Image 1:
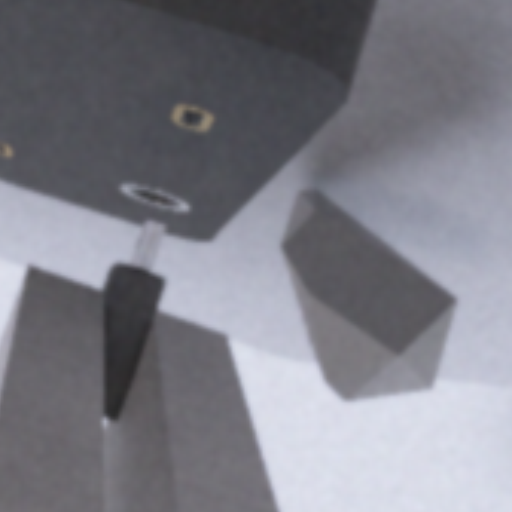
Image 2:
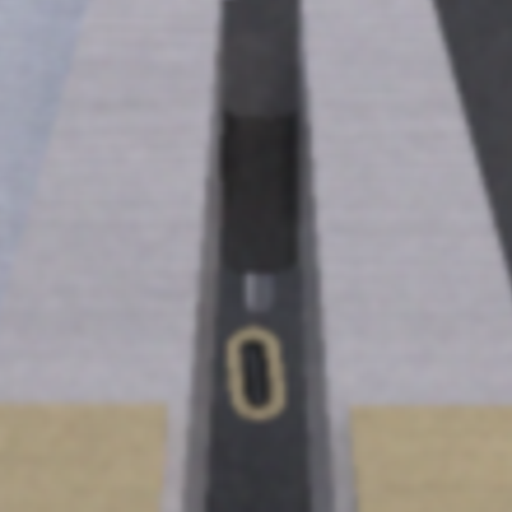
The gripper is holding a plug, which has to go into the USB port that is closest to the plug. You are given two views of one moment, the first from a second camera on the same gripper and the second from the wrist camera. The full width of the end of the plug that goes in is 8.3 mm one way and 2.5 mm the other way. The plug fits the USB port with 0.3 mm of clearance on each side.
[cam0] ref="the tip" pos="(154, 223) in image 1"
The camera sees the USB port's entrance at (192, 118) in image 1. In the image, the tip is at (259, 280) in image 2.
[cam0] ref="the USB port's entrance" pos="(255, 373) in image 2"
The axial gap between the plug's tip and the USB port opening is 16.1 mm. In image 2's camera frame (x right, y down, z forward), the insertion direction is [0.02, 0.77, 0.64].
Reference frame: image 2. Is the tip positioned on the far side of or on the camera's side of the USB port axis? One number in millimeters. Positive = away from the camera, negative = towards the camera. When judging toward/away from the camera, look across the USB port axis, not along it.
-0.6

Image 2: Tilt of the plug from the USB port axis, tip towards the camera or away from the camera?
towards

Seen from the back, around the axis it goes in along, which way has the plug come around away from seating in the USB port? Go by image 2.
Clockwise

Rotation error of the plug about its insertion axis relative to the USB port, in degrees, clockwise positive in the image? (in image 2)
+6

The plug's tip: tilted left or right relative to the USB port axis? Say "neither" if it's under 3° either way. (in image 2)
neither
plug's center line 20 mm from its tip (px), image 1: (108, 360)
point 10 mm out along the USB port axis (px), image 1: (171, 184)
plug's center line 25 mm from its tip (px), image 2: (260, 94)
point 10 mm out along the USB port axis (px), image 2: (253, 313)
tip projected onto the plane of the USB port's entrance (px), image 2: (262, 377)
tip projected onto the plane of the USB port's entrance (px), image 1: (188, 115)

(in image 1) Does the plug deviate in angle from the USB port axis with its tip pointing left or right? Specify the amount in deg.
right, 1°
